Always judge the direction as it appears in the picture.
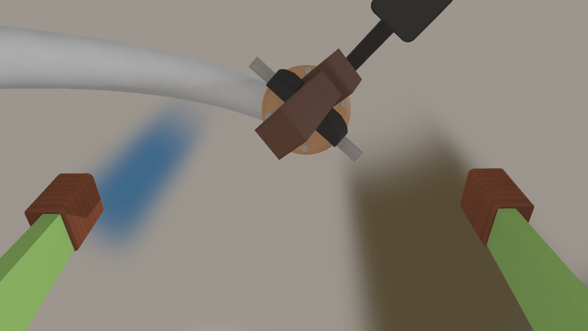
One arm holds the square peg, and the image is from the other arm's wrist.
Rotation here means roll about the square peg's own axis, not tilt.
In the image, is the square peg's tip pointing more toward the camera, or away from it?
toward
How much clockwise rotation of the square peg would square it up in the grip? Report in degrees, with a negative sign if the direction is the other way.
-11
